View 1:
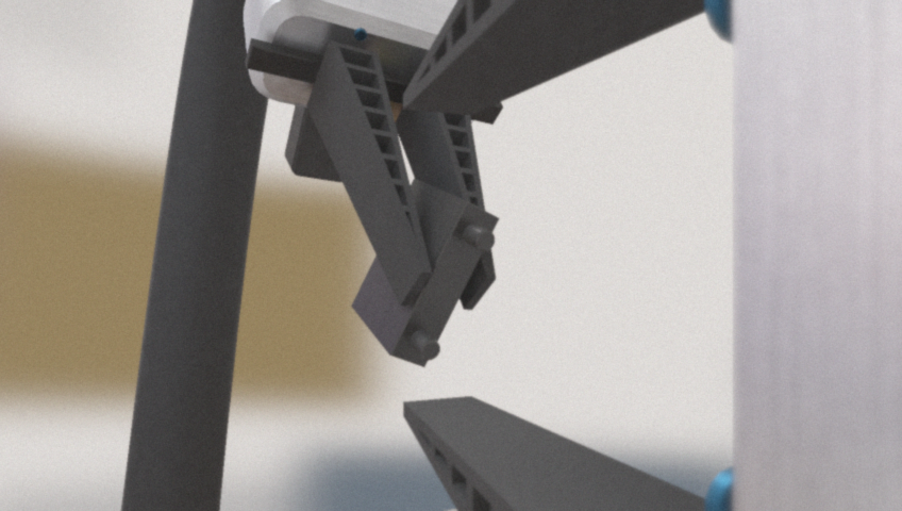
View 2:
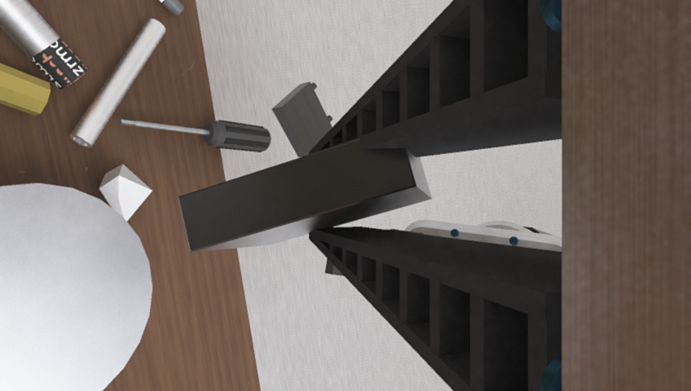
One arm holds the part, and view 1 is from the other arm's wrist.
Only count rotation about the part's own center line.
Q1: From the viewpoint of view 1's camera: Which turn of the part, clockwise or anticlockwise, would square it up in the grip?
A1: Anticlockwise

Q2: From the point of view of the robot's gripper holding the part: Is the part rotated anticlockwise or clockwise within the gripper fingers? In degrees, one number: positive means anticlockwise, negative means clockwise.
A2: +16.2

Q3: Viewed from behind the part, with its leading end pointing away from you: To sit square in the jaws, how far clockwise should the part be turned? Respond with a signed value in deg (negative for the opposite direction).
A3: +16.2
